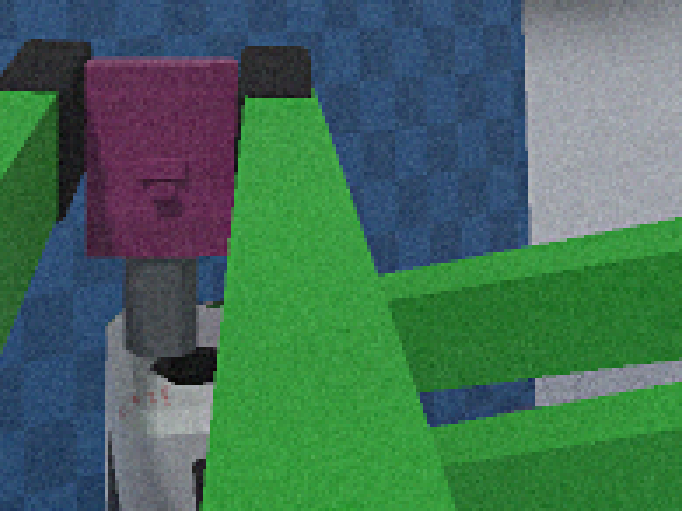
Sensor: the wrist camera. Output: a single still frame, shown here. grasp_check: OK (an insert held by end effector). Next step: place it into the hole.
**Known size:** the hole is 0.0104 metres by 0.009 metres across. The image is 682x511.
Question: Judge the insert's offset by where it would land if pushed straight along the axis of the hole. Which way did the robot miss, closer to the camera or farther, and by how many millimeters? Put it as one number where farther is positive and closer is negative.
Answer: -1 mm
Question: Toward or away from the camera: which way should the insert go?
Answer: Away from the camera
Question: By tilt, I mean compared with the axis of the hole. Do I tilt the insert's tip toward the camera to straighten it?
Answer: No.
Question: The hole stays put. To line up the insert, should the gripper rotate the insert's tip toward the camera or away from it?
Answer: Rotate the tip 11° away from the camera.
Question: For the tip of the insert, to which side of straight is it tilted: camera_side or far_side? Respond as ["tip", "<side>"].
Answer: ["tip", "camera_side"]
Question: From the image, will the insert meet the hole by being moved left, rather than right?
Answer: No
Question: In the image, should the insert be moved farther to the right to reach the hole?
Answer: Yes
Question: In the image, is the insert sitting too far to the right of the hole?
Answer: No
